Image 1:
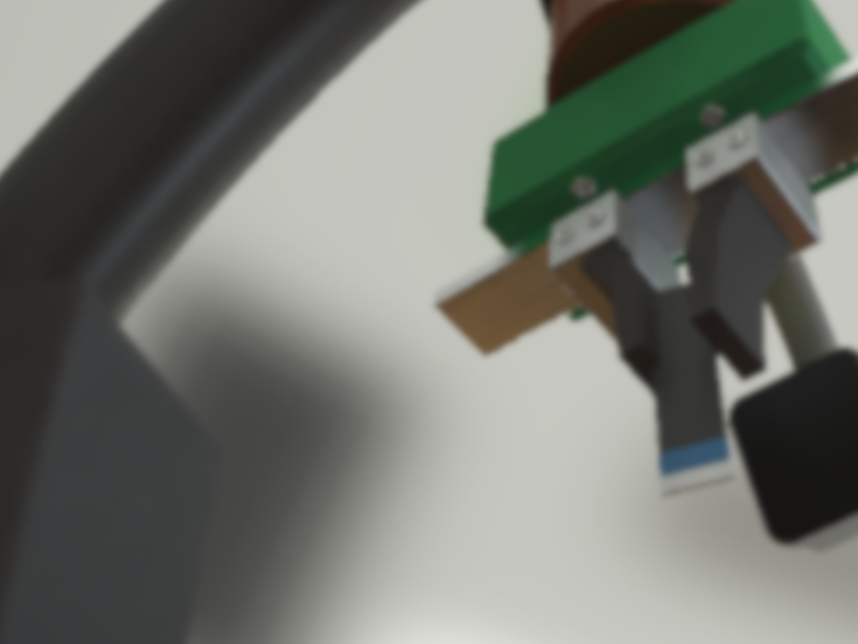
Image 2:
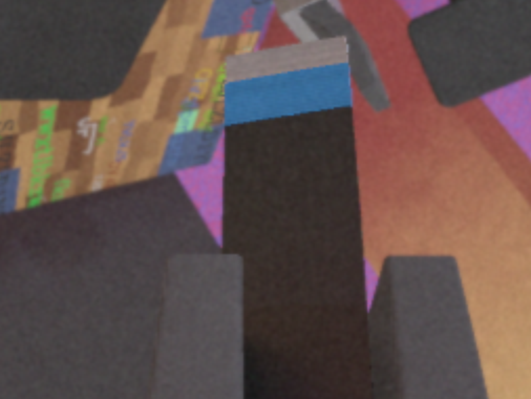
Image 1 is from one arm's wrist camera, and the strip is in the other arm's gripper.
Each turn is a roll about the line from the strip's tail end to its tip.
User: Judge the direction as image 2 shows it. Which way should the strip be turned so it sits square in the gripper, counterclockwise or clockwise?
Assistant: clockwise
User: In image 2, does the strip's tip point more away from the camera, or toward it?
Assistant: away
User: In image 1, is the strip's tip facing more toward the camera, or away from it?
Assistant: toward
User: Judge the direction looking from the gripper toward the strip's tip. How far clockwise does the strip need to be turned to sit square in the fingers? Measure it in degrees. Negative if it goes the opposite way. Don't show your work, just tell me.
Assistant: 16.1
